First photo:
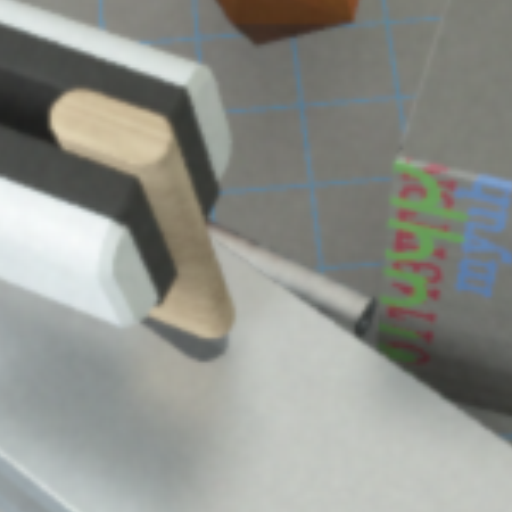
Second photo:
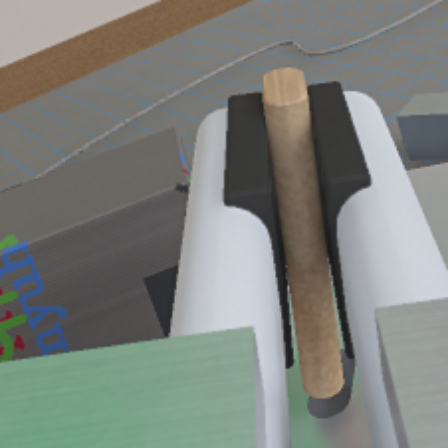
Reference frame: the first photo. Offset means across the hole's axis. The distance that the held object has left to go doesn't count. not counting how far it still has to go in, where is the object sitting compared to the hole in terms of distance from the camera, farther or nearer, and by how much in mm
farther, 1 mm
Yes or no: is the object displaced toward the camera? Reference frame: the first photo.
No
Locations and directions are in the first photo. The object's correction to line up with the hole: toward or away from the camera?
Toward
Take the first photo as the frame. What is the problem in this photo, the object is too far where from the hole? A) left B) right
B
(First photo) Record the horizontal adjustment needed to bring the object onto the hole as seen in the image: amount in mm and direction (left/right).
1 mm left
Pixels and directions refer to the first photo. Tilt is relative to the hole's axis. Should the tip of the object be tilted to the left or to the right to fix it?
The tip should be tilted to the left.
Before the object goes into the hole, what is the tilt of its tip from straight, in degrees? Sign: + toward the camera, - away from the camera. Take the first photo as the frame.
-7°
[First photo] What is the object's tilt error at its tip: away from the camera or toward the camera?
The tip is off by 7° away from the camera.
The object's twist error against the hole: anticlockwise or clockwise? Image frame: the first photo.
The twist error is anticlockwise.
